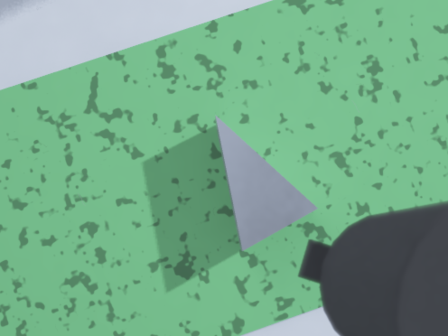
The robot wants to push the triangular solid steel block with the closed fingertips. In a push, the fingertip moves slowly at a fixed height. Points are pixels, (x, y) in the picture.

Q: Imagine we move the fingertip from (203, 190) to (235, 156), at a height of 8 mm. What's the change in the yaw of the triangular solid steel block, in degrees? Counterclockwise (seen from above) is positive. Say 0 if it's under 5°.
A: -34
